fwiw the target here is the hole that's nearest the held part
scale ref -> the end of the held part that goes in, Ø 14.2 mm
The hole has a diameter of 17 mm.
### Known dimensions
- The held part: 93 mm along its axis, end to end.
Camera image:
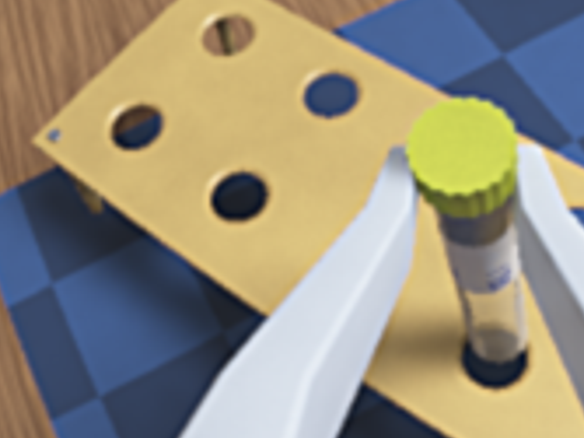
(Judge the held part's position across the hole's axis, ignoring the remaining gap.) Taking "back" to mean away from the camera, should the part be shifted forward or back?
forward
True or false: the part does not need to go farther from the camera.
True
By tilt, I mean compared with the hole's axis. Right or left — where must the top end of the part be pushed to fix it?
It must be pushed to the right.
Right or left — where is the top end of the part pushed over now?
It is pushed over to the left.
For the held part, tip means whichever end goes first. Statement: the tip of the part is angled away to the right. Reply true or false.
true
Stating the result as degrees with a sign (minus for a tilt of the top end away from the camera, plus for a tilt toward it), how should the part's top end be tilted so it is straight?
-4°
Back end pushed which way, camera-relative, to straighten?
Away from the camera.
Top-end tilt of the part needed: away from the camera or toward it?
The top end needs tilting 4° away from the camera.
